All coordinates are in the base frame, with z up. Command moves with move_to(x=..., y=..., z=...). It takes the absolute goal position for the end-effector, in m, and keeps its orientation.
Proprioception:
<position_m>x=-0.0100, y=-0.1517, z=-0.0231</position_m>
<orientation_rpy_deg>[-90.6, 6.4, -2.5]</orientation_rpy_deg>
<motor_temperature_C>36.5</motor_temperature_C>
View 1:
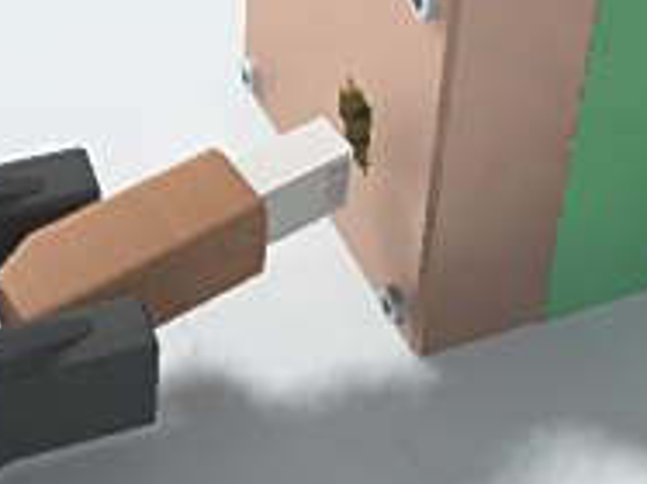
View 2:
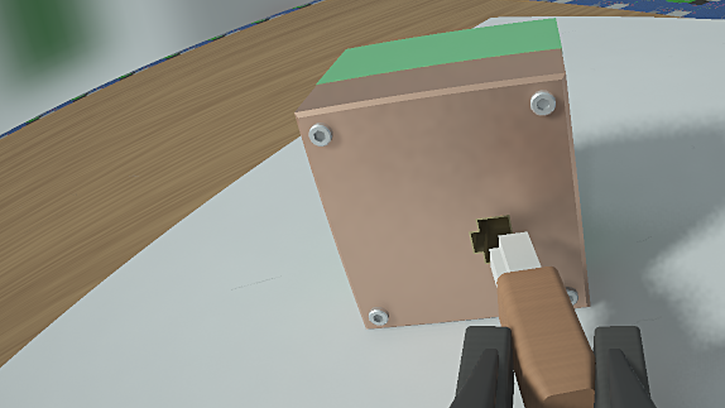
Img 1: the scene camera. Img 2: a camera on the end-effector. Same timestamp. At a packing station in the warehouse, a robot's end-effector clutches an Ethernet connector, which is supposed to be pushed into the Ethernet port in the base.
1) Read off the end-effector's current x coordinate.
-0.0100 m
